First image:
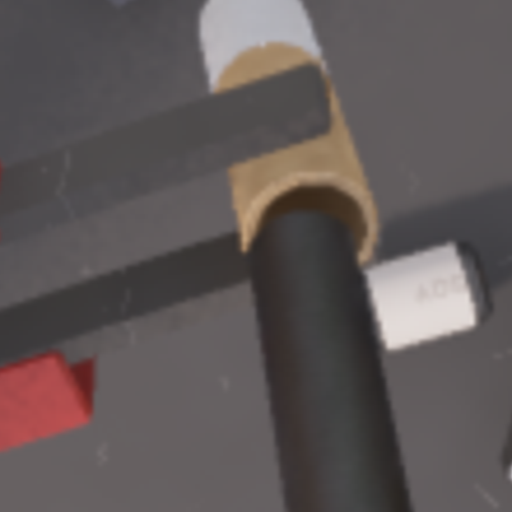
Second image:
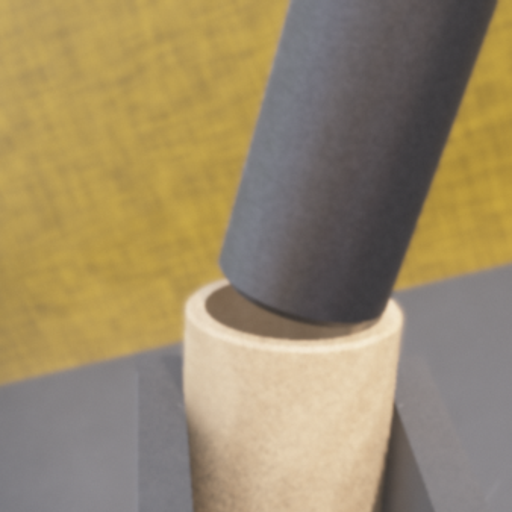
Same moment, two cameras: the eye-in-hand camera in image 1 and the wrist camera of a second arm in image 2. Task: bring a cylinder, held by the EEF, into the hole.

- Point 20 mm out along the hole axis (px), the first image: (330,304)
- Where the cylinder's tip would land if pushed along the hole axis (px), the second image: (297,314)
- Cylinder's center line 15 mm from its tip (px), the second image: (349,135)
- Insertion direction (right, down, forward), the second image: [0.00, 0.88, 0.47]
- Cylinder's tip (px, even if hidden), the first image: (300,246)
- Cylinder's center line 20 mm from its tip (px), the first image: (319,345)
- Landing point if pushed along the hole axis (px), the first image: (298,239)
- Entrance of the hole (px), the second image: (293,306)

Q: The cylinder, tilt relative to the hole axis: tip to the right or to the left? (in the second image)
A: Left

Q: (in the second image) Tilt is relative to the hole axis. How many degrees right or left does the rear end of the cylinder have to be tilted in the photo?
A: 13° left.
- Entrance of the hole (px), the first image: (311,233)

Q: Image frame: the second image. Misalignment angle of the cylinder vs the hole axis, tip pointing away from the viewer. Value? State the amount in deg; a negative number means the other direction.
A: 2

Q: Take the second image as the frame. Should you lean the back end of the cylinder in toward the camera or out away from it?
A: away

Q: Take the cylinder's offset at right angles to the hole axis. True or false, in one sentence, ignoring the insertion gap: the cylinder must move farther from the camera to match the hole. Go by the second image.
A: True, it must move farther from the camera.
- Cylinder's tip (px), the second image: (299,291)
